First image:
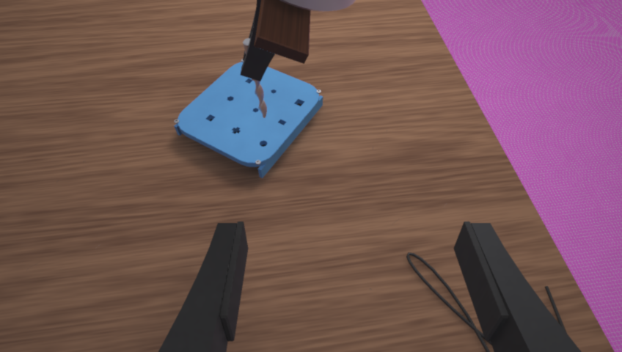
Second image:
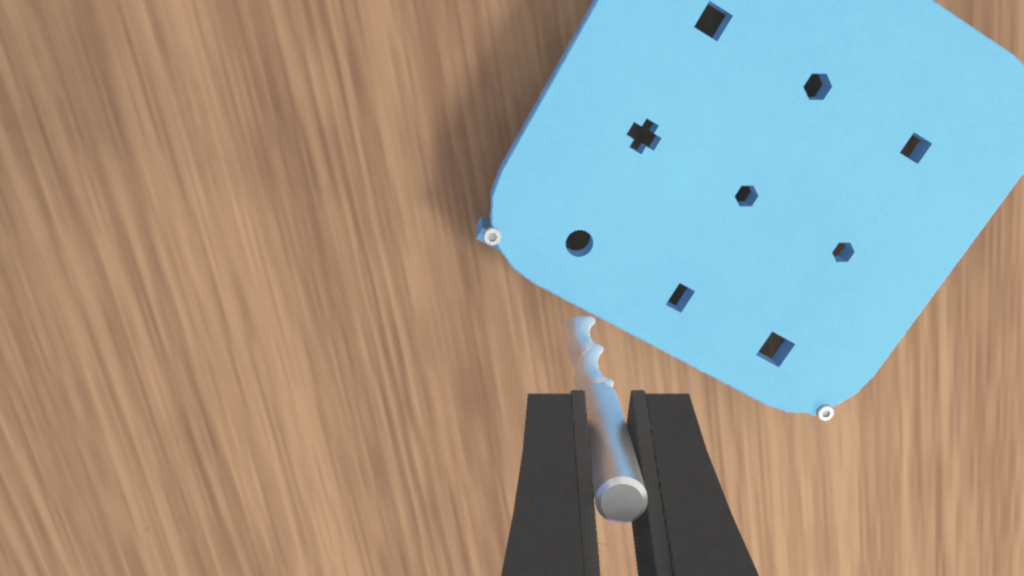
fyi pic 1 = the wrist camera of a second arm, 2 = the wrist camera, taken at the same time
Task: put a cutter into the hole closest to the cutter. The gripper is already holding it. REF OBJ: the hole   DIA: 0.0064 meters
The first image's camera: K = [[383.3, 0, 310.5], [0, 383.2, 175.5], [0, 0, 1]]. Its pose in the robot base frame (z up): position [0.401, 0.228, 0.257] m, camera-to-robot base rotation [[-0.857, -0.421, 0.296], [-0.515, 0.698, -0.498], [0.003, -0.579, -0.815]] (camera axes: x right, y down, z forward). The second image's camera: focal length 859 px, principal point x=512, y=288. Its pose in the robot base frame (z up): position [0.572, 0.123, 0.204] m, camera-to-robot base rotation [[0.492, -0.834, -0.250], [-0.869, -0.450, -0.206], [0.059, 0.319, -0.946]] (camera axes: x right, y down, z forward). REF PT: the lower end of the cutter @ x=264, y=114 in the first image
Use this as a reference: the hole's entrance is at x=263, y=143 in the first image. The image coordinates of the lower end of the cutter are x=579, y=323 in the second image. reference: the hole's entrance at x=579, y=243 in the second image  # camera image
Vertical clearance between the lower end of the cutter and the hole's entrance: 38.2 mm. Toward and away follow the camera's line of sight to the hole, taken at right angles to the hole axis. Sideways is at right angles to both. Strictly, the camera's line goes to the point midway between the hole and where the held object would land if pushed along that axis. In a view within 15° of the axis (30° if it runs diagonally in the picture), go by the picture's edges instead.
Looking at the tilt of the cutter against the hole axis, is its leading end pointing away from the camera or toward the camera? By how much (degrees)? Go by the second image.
Away, 4°
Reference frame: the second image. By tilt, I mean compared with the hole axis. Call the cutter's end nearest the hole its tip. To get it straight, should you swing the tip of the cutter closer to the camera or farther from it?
closer
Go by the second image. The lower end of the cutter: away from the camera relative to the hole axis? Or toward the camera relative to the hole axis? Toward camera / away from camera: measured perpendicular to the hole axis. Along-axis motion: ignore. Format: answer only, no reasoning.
Away
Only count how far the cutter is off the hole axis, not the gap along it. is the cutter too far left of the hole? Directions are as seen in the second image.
yes
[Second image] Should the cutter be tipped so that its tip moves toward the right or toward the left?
Its tip should move toward the left.
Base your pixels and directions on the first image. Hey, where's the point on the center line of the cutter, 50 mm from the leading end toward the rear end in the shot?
x=252, y=61
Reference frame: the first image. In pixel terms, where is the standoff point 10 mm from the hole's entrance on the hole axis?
x=262, y=135
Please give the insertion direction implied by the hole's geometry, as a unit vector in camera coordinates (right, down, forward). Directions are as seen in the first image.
[0.00, 0.58, 0.82]
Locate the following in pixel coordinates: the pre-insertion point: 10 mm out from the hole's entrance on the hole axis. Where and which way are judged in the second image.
x=585, y=255
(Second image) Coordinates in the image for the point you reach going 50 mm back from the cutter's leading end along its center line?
x=607, y=443
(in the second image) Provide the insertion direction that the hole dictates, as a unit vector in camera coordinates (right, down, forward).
[-0.06, -0.32, 0.95]
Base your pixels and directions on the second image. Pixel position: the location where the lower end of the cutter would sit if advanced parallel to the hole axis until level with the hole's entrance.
x=557, y=264
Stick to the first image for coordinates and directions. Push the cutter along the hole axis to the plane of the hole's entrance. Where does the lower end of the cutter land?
x=268, y=148
